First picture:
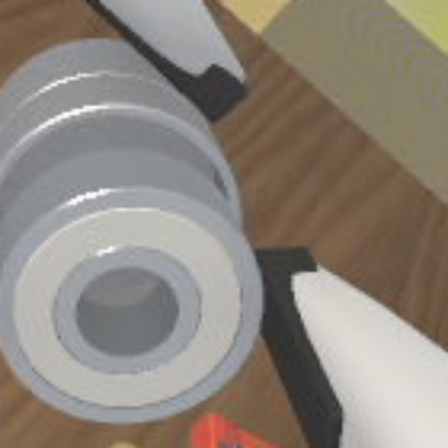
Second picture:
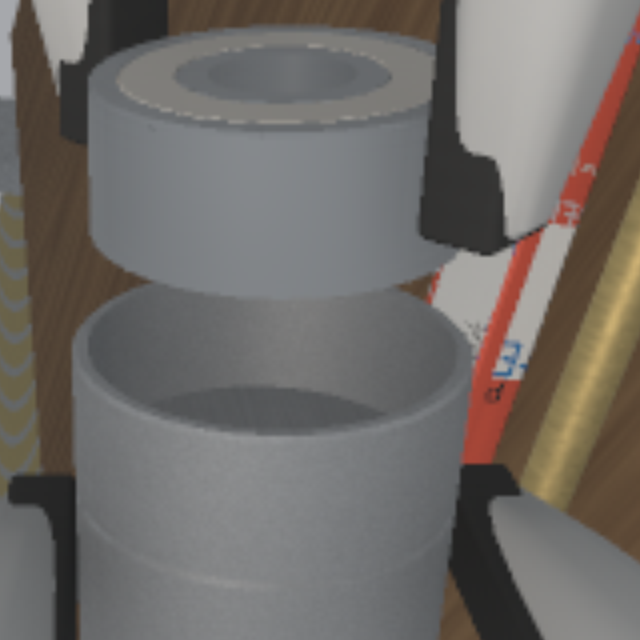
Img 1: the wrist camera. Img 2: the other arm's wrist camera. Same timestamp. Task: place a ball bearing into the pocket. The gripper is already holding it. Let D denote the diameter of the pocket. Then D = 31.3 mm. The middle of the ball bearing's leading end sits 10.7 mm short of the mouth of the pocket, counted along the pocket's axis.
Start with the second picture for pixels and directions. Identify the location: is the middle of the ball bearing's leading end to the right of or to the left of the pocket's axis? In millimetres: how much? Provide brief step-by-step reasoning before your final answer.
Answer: Leading end at (274, 223), pocket at (268, 341)
Gap along the axis ≈ 10.7 mm
Pushed straight in, it lands at (268, 341)
Its miss has a component of 0.0 px to the right
Scale that way ≈ 11.8 px/mm
Offset = 0.0 / 11.8 = 0.0 mm
So: 0.0 mm
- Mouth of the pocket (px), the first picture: (108, 229)
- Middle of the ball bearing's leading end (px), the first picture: (116, 265)
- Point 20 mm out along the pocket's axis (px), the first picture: (124, 300)
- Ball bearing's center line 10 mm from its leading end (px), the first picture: (124, 303)
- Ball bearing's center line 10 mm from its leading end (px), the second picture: (280, 103)
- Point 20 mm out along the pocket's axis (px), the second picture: (280, 112)
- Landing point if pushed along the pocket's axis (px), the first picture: (108, 229)
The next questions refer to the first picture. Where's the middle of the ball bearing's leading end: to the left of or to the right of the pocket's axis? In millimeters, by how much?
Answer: 0.0 mm
